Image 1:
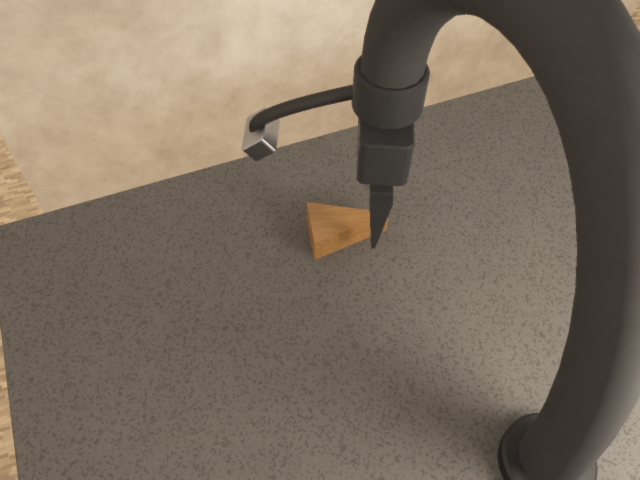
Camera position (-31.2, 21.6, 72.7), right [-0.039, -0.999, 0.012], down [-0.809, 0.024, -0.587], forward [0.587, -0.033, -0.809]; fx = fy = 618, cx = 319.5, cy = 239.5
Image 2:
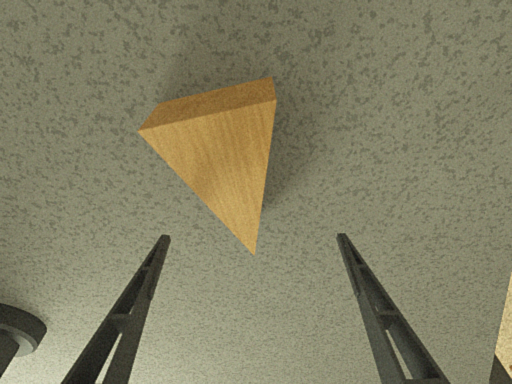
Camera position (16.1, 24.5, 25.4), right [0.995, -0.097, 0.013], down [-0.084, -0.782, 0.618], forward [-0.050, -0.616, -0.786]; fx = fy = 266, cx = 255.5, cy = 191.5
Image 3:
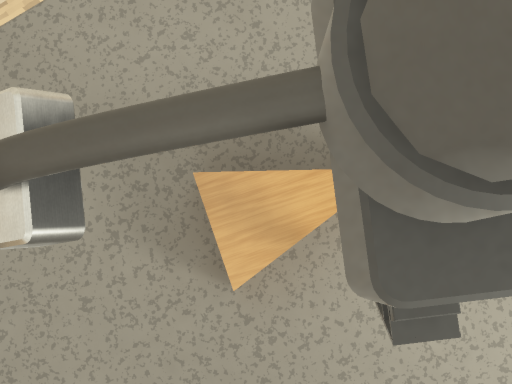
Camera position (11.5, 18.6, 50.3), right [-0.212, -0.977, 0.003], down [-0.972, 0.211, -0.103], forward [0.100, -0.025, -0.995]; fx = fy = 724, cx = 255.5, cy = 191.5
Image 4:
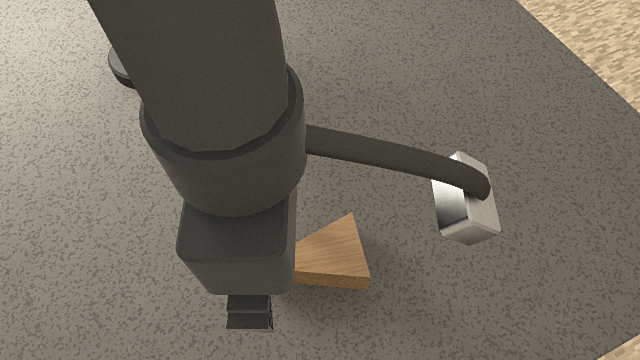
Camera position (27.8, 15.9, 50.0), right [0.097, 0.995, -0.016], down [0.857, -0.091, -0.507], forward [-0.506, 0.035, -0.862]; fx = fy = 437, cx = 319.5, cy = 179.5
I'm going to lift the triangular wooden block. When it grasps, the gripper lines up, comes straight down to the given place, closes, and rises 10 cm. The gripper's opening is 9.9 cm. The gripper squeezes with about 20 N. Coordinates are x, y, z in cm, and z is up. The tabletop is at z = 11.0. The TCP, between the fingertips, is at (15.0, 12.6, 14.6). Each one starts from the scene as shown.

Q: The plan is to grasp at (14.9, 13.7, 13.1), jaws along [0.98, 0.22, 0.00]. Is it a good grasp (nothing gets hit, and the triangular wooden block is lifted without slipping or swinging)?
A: Yes.

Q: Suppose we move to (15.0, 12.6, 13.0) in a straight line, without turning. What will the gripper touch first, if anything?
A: Nothing

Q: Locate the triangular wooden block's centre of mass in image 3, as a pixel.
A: (272, 212)
